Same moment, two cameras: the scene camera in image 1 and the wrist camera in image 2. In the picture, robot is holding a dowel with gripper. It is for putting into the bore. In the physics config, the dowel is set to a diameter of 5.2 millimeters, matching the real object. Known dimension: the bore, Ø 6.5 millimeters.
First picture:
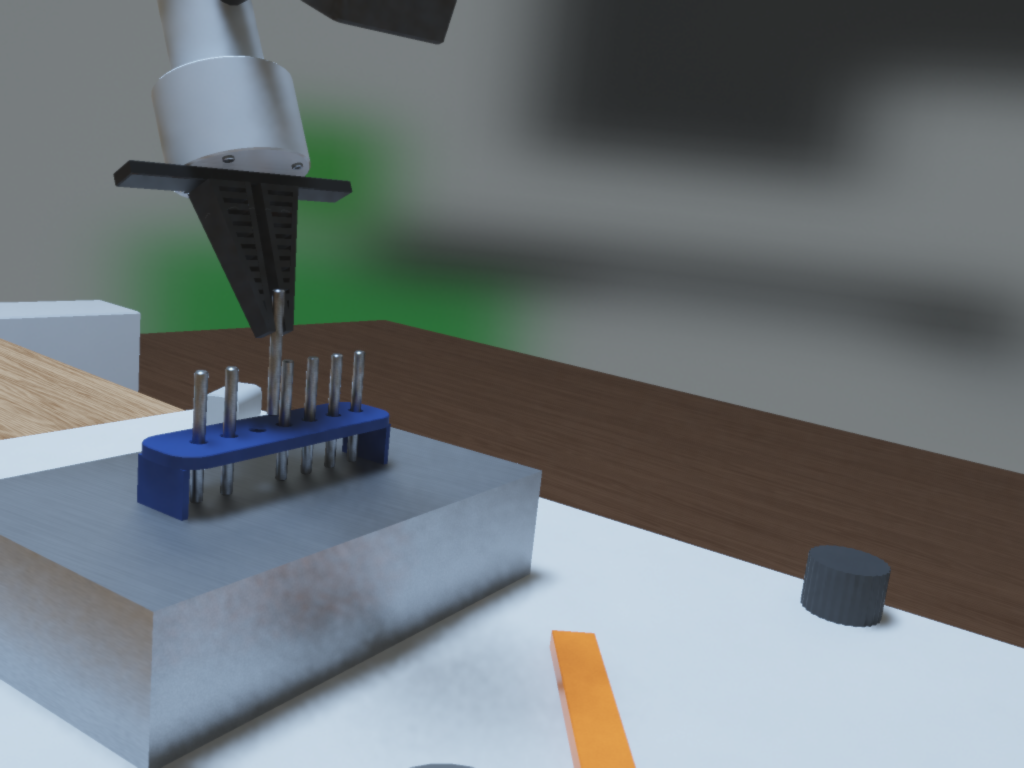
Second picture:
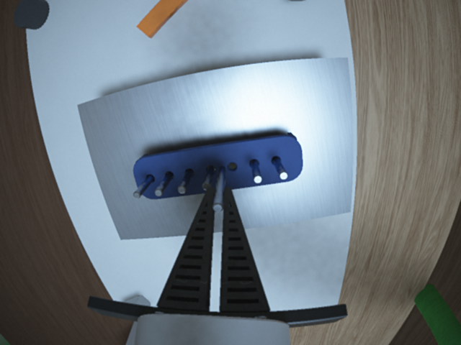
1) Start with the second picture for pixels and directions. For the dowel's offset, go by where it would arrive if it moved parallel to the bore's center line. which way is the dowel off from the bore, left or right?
left
